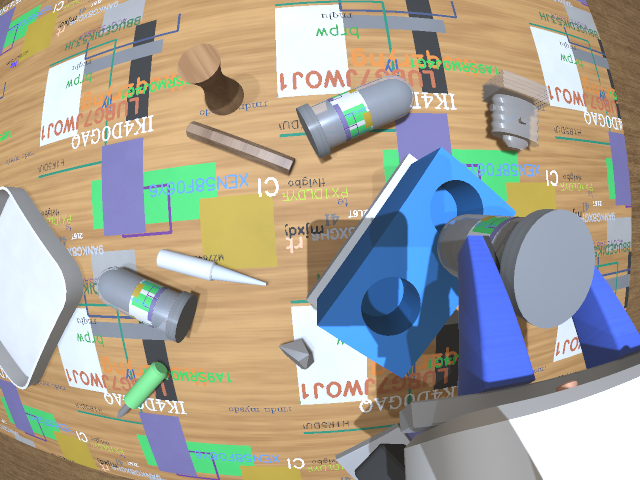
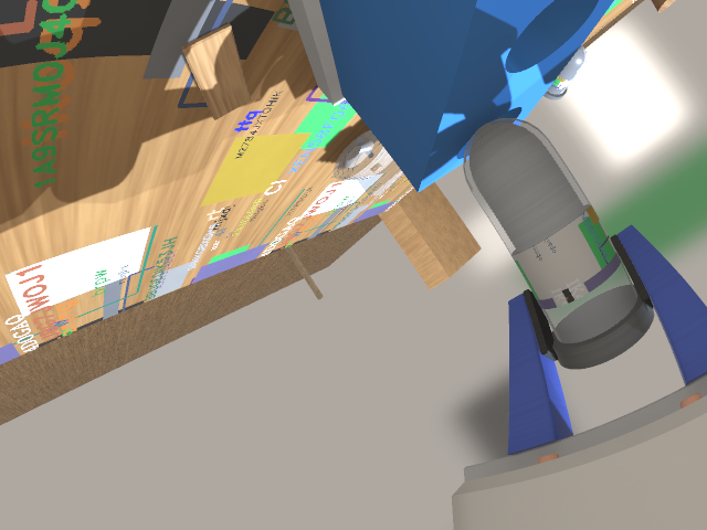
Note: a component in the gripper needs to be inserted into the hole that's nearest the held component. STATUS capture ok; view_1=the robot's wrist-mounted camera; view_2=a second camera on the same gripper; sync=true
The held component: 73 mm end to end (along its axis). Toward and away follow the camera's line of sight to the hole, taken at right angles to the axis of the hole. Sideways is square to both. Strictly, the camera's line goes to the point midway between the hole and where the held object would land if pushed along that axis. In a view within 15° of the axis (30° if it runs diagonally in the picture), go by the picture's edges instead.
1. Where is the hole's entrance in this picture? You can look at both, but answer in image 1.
(457, 210)
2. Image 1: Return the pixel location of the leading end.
(454, 243)
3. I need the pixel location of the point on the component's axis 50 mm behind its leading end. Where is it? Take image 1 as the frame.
(514, 258)
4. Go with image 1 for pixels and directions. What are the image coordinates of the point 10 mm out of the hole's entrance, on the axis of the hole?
(466, 209)
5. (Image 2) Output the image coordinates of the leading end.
(483, 128)
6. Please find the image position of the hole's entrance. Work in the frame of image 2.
(489, 133)
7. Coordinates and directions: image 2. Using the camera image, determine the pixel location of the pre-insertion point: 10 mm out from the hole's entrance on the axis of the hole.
(507, 156)
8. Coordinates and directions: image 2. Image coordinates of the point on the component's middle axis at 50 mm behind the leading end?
(573, 269)
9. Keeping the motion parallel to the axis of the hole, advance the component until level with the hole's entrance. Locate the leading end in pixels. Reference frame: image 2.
(482, 127)
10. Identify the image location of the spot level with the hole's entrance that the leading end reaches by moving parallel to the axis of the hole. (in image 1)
(454, 243)
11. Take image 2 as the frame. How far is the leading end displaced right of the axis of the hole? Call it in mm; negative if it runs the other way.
-0.7
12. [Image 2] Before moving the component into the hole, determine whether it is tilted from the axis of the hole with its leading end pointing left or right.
right
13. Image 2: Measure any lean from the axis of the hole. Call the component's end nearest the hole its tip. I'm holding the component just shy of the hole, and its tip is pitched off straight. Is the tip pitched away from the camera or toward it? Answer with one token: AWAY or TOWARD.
AWAY
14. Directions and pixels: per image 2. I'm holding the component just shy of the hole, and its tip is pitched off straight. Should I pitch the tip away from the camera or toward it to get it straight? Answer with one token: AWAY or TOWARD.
TOWARD
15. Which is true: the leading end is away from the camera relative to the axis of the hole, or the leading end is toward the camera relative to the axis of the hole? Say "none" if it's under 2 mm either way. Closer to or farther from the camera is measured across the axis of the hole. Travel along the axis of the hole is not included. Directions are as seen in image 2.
toward
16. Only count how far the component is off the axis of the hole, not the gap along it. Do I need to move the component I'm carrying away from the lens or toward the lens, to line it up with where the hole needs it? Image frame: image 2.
I need to move it away from the lens.
